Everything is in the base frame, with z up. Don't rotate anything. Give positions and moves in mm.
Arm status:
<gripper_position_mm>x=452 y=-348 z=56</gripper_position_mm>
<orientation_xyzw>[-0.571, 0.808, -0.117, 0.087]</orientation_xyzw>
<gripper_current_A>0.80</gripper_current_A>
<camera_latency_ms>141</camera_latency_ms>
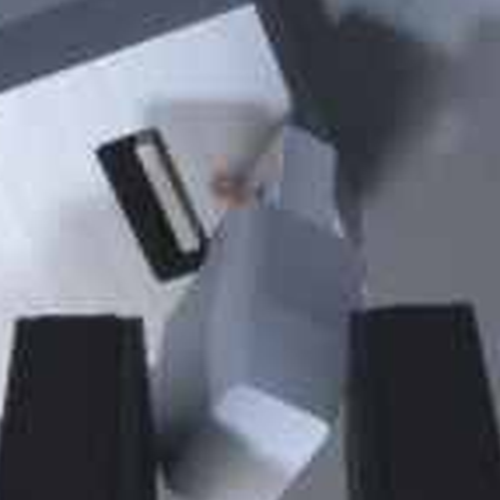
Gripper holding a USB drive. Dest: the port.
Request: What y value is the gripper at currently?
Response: -348

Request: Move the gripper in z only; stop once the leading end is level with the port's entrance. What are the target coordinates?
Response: x=452 y=-348 z=53
